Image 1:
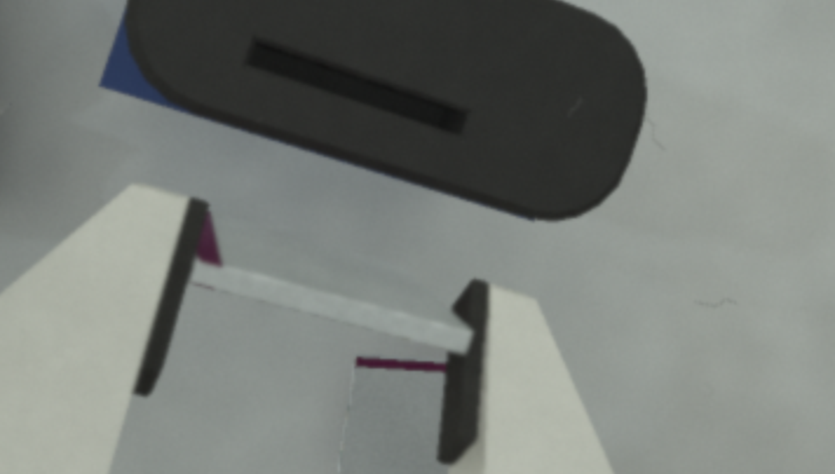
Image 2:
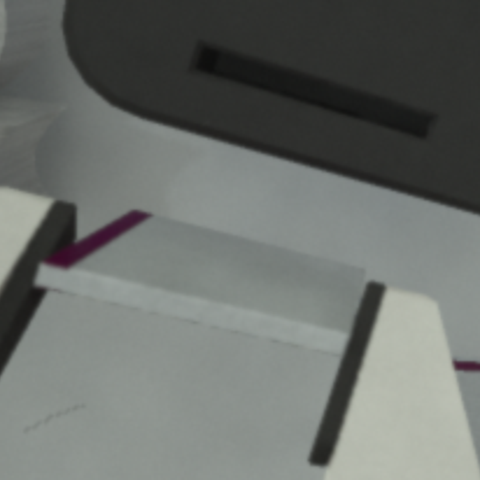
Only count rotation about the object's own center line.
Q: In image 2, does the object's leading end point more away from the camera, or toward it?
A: Away
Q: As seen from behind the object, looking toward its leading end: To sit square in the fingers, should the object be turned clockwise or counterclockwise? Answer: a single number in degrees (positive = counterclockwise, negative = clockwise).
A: 0
